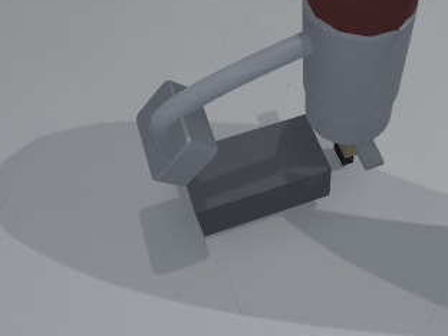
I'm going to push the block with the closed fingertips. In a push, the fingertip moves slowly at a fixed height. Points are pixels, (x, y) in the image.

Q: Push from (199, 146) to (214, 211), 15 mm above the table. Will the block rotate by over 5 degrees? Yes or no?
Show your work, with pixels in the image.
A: In the image, it goes mostly down.
The center of mass is at (255, 174). Projected to the push's height, it's at (256, 178).
The push's line passes left of the center of mass.
Pushing down, left of the center of mass, turns it counterclockwise.
Answer: Yes
